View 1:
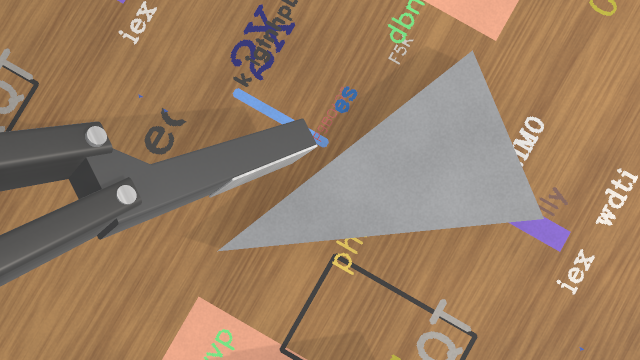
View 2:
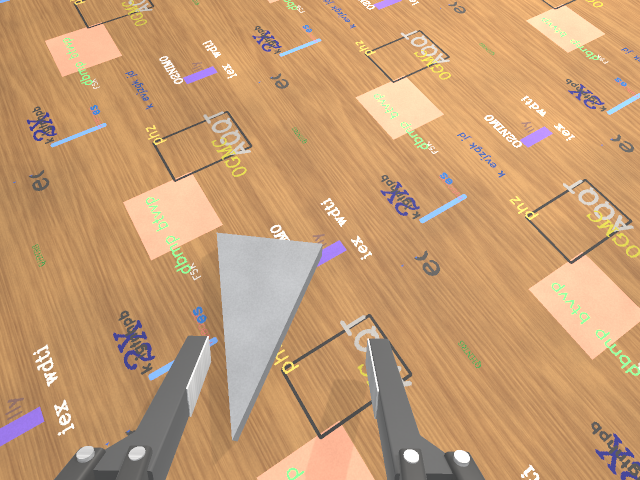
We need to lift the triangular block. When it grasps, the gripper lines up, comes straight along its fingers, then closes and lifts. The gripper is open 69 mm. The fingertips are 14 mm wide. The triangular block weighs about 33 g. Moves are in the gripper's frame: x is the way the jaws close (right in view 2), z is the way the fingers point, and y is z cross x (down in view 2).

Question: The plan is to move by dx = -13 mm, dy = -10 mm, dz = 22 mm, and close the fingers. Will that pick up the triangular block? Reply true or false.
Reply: true
